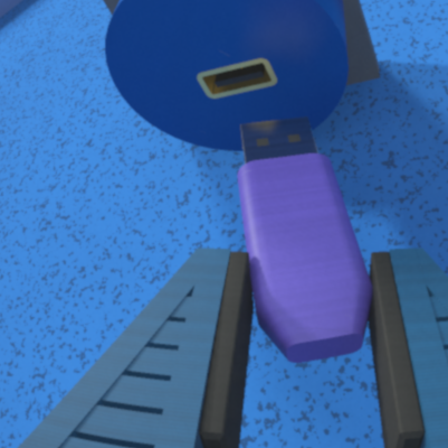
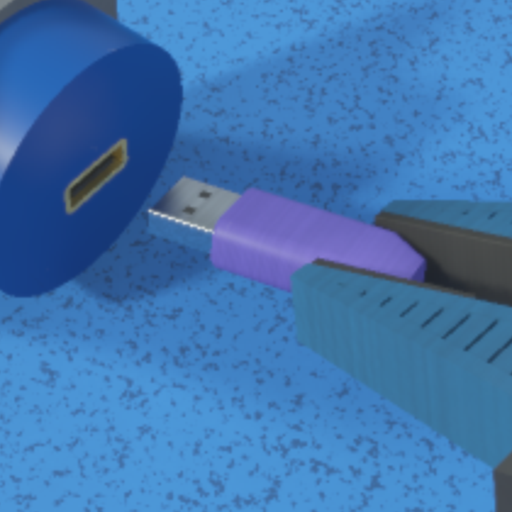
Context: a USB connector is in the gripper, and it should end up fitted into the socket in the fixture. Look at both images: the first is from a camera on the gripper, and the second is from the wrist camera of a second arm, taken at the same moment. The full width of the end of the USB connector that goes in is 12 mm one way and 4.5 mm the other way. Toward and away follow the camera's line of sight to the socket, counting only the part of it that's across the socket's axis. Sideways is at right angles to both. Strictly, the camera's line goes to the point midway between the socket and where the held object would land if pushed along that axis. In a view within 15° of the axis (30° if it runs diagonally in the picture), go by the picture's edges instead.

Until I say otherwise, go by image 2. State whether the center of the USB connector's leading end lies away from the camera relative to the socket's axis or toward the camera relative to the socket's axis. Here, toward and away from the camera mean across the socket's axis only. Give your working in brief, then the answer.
Image 2: tip at (165, 204), socket at (96, 175)
Image 1: tip at (274, 129), socket at (236, 79)
Let g be the gap along the axis, d the offset away from image 2's camera, and s the offset downward in image 2
s ≈ -2.3 mm
In image 2 it looks 11.8 mm out along the axis: 0.88 g + 0.47 d = 11.8
In image 1 it looks 7.9 mm across the axis (right is positive): 0.86 d - 0.51 s = 7.9
Solving: g = 9.2 mm, d = 7.8 mm
So: away

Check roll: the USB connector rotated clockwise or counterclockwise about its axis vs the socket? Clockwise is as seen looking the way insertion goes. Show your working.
Across its tip, its midline runs from (164, 216) to (165, 192)
Matched to the socket, that would run from (166, 213) to (163, 194)
So it's rolled about 18° clockwise
So: clockwise

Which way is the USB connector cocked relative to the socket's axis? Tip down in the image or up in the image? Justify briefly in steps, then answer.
Tip at (165, 204)
30 mm back along its center line: (335, 260)
If it were straight, that would be at (313, 302)
The difference has a component of 47.7 px up in the image
At about 6.57 px/mm, that's 47.7 / 6.57 = 7.3 mm
Its tail end leans asin(7.3 / 30) = 14° that way, so its tip points down in the image
So: down
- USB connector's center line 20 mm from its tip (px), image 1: (292, 212)
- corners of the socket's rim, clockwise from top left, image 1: (201, 76), (263, 62), (272, 81), (212, 94)
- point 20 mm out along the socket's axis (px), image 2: (192, 239)
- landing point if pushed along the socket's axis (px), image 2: (123, 176)
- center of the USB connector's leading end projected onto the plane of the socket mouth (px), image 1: (276, 93)

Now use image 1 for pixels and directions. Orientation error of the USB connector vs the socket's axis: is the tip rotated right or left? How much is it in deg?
9° left

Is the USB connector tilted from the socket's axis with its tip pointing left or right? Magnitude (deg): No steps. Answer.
9° left
